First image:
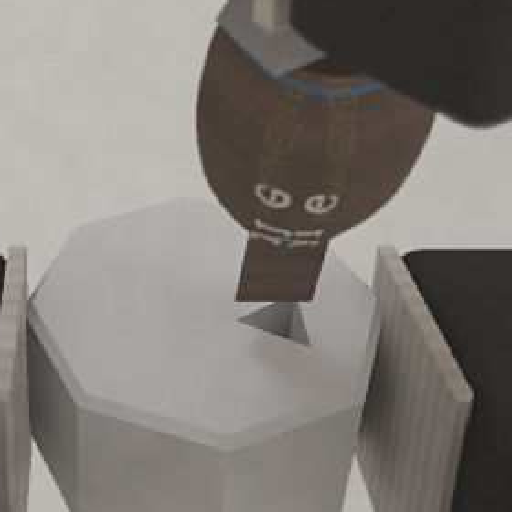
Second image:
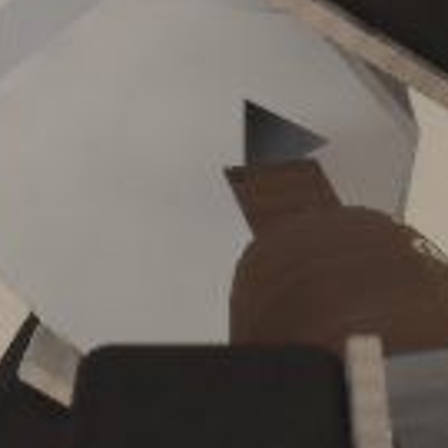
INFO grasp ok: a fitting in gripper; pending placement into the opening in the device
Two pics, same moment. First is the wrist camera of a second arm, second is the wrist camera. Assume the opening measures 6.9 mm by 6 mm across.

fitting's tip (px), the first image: (269, 284)
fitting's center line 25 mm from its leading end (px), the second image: (380, 413)
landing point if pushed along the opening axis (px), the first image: (265, 320)

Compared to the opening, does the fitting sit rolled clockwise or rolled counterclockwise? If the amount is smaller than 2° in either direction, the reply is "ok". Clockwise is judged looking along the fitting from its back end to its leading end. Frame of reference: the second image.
counterclockwise

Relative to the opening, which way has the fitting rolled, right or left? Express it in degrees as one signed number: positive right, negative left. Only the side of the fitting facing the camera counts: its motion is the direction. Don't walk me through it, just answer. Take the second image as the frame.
-30

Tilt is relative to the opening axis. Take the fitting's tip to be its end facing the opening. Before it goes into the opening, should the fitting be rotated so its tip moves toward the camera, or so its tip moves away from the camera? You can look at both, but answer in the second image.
It should be rotated so its tip moves away from the camera.

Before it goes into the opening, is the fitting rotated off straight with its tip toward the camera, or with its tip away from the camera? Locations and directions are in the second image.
It's rotated with its tip toward the camera.
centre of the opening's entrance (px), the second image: (273, 142)
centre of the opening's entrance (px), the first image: (280, 319)

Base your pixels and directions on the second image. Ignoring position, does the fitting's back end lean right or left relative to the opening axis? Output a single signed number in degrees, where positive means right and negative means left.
10

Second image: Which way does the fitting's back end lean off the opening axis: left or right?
right
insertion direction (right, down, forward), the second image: [-0.05, -0.44, 0.90]

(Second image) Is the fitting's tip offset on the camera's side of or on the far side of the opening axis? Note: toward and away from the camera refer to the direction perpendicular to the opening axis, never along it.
far side

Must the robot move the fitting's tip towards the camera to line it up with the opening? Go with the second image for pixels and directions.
yes
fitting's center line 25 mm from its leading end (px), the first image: (324, 63)
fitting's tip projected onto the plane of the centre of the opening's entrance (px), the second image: (264, 158)
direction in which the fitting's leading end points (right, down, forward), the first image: [-0.03, 0.70, 0.71]
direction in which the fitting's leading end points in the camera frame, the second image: [-0.24, -0.51, 0.83]
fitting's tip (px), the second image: (267, 185)
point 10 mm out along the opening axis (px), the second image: (283, 209)
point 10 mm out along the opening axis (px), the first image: (292, 228)
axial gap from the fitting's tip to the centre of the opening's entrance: 4 mm

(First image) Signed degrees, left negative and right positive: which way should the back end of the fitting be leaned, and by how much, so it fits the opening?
-4°
